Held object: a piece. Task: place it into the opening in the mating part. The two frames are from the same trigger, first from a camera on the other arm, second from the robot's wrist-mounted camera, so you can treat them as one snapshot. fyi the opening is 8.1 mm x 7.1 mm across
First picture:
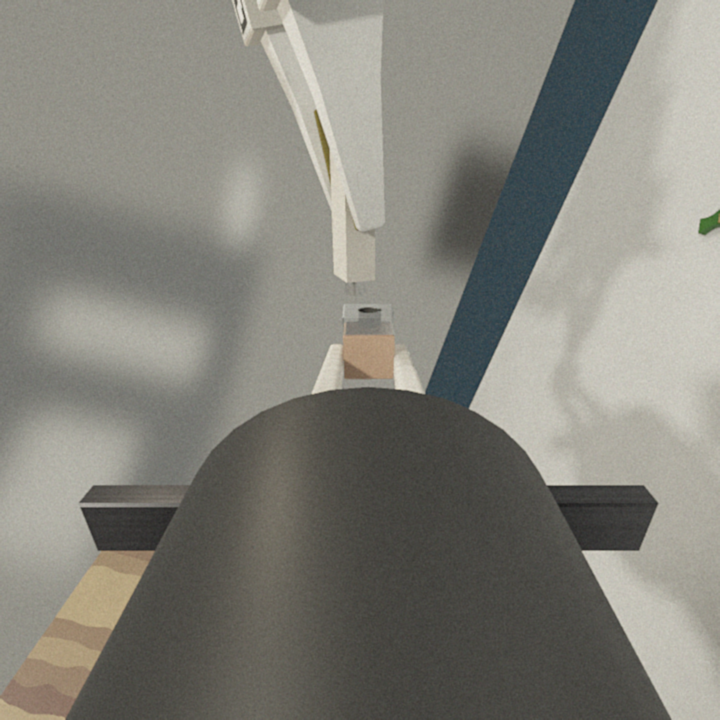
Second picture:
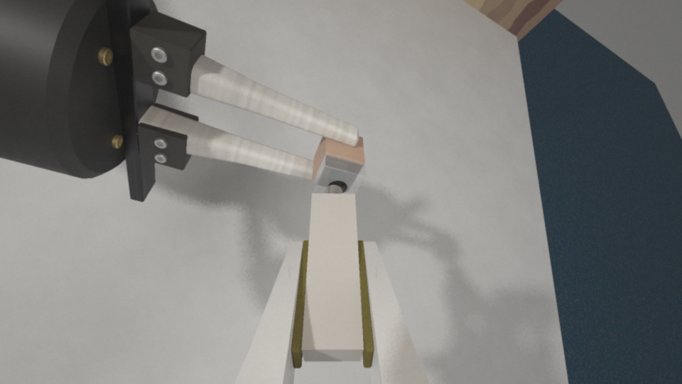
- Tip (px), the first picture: [354, 293]
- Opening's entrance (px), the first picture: [368, 309]
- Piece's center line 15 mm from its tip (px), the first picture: [353, 248]
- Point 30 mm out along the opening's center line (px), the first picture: [368, 221]
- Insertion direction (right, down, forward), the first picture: [0.00, 0.92, 0.40]
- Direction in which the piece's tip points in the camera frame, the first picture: [0.00, 0.92, 0.40]
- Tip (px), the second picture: [333, 190]
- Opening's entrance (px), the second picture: [337, 187]
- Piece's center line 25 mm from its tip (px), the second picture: [333, 252]
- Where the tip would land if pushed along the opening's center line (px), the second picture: [333, 176]
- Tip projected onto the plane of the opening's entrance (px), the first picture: [354, 312]
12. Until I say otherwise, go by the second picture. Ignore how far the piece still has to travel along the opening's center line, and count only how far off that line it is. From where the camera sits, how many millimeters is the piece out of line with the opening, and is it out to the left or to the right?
2 mm, to the left
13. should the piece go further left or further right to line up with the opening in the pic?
further right
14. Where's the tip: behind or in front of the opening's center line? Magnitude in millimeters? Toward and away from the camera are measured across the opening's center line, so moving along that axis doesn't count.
6 mm in front
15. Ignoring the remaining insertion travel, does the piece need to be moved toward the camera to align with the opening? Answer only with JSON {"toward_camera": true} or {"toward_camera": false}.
{"toward_camera": false}
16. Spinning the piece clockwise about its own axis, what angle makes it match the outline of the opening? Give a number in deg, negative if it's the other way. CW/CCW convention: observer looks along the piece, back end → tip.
19
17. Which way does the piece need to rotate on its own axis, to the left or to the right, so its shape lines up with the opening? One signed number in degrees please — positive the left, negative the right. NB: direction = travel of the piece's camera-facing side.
-19
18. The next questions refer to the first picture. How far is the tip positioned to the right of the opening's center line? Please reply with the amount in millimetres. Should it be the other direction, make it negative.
-5
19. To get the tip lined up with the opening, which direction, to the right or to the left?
Right
